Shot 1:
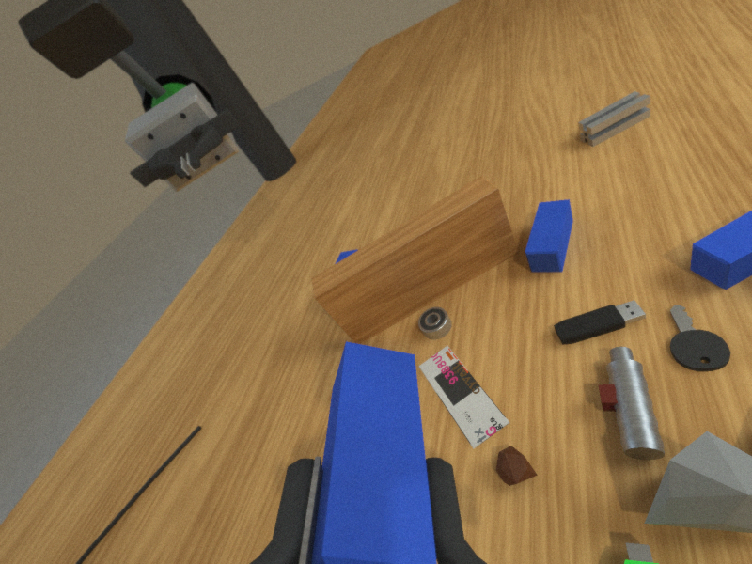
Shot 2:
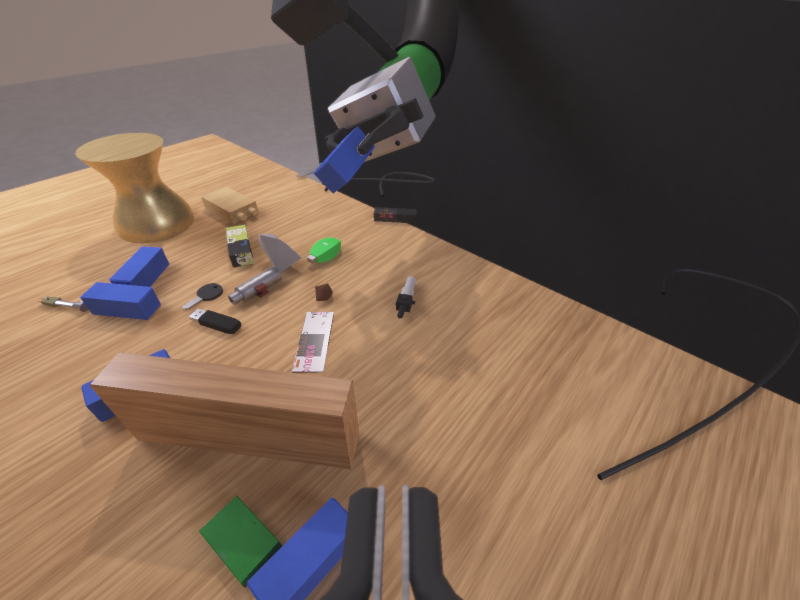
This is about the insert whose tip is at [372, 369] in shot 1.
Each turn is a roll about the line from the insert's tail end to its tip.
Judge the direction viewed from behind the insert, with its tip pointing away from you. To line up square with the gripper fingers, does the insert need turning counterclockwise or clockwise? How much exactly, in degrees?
counterclockwise, 15°
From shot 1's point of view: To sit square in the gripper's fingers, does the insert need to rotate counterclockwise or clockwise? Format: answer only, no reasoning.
counterclockwise
